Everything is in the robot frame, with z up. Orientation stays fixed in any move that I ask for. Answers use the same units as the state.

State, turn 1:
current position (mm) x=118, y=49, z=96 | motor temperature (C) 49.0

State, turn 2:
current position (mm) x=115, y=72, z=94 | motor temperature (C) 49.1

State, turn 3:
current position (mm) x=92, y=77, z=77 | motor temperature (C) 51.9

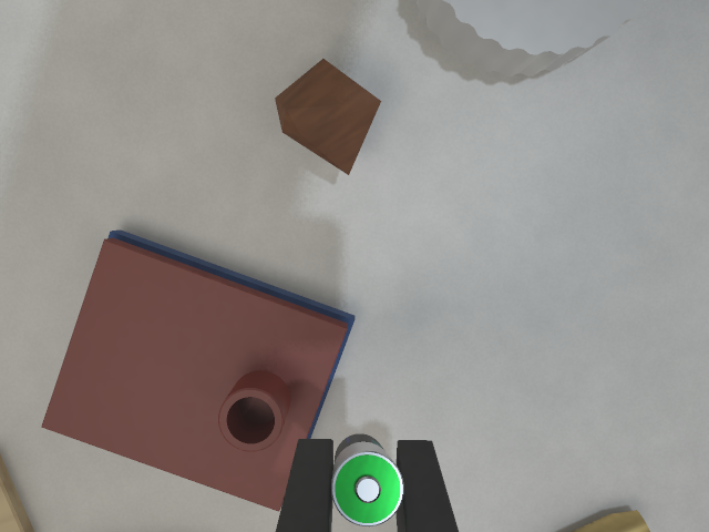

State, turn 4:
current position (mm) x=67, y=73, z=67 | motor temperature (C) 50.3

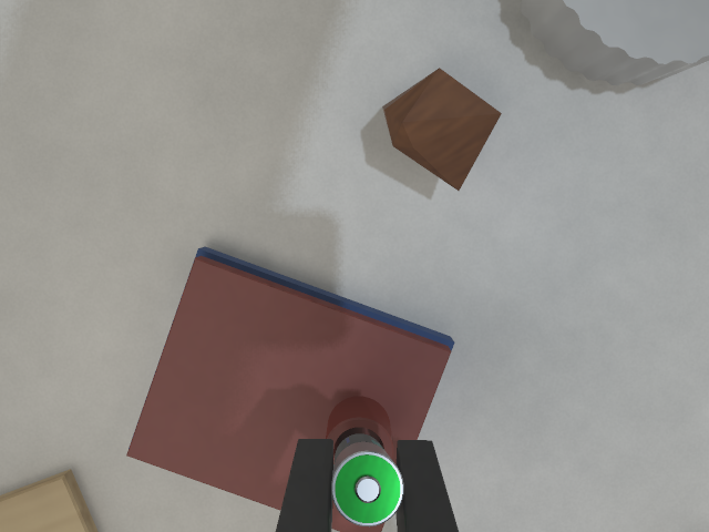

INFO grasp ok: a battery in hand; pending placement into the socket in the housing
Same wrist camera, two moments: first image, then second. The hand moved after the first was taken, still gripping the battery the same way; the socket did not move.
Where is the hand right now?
x=67, y=73, z=67

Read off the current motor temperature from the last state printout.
50.3 C

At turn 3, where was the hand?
x=92, y=77, z=77
